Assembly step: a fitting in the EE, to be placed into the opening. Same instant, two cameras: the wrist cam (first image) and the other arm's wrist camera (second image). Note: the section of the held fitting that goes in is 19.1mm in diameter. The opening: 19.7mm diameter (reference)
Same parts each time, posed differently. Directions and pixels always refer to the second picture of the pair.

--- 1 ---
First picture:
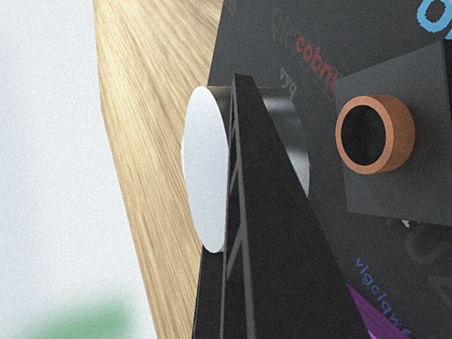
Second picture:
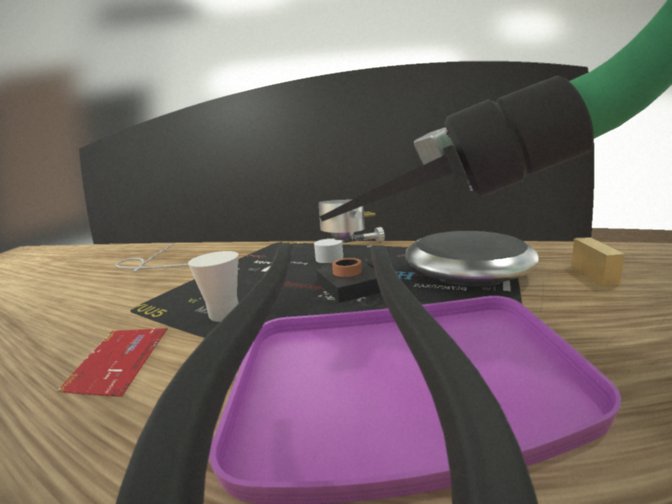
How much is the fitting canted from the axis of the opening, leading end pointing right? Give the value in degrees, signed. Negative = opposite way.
-1
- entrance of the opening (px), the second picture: [346, 262]
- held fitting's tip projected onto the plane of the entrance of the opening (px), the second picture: [344, 265]
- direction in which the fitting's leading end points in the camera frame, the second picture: [0.06, 0.97, 0.21]

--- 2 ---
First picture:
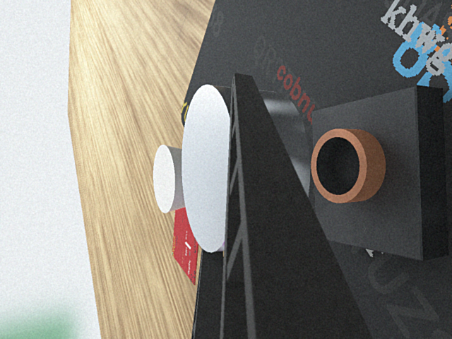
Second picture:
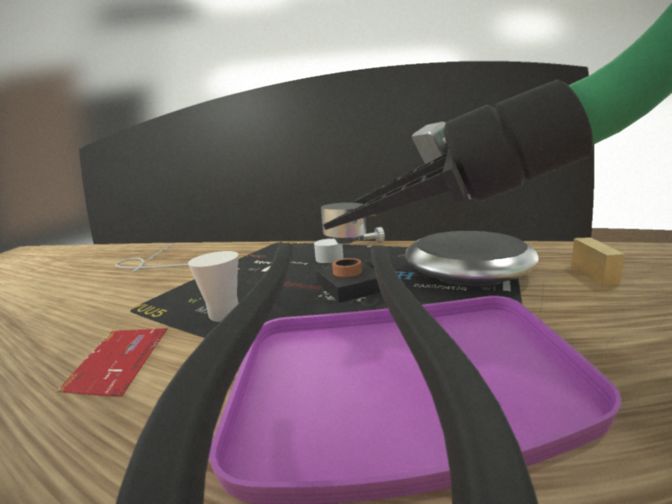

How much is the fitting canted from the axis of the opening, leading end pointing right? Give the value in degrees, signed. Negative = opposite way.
0
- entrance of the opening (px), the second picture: [346, 262]
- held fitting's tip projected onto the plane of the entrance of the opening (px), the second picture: [346, 262]
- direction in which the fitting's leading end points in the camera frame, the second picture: [0.08, 0.96, 0.26]

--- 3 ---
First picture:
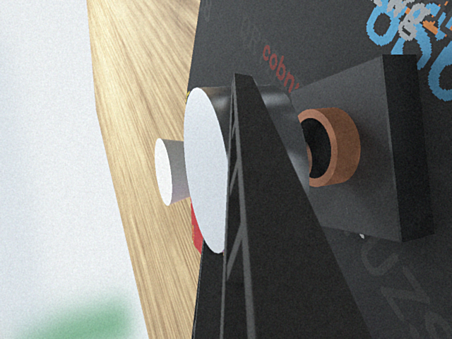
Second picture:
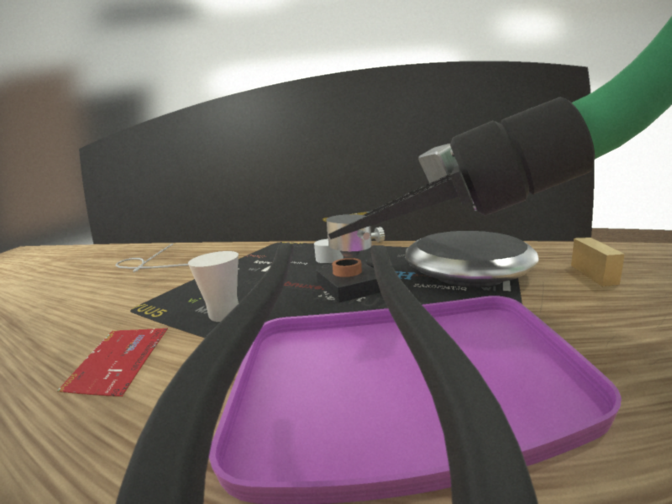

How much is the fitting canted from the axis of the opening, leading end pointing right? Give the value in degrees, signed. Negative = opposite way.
0
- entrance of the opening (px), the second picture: [346, 262]
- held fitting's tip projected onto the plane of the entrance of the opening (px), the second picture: [351, 262]
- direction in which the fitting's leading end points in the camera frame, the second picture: [0.08, 0.96, 0.27]

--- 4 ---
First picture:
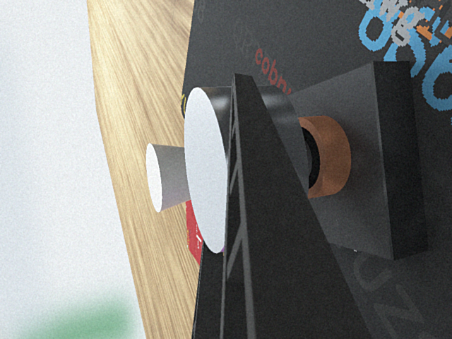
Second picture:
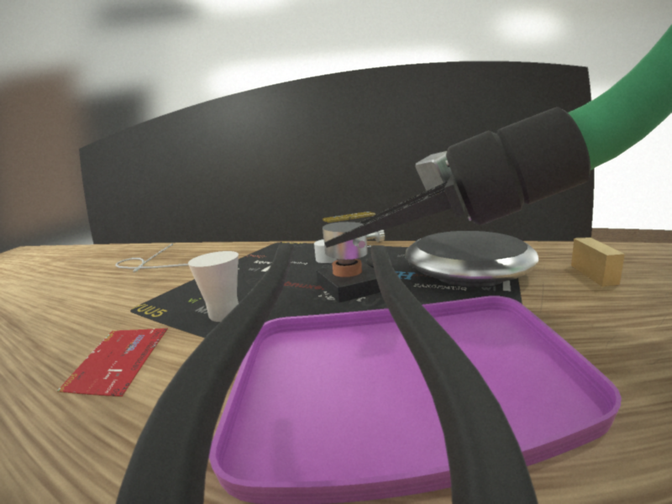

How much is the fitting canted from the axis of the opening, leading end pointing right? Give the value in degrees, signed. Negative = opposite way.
0
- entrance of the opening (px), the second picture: [346, 262]
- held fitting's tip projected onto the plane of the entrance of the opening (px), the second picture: [346, 262]
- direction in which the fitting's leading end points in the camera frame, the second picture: [0.09, 0.96, 0.27]

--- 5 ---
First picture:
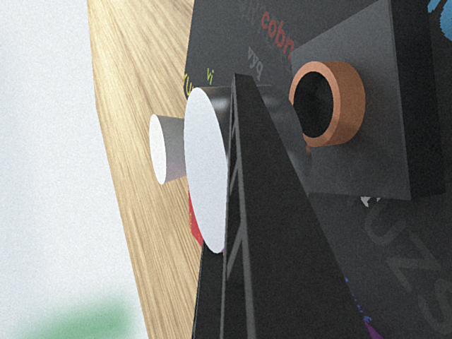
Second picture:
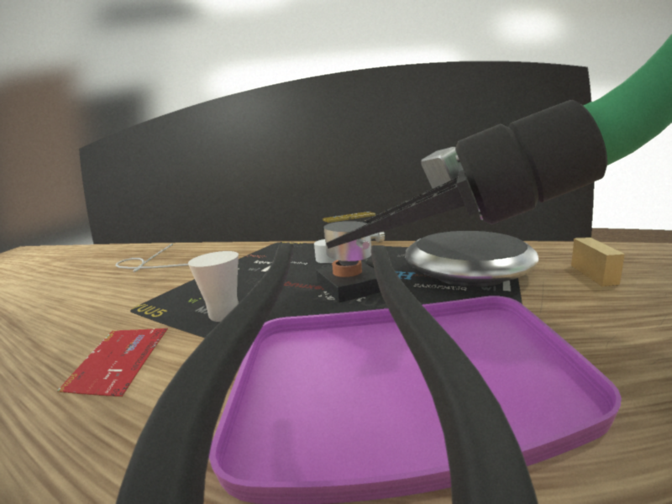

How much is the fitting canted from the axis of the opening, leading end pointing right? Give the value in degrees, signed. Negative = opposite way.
0
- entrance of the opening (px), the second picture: [346, 262]
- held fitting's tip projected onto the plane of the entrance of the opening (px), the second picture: [349, 268]
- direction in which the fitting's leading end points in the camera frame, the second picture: [0.08, 0.96, 0.27]
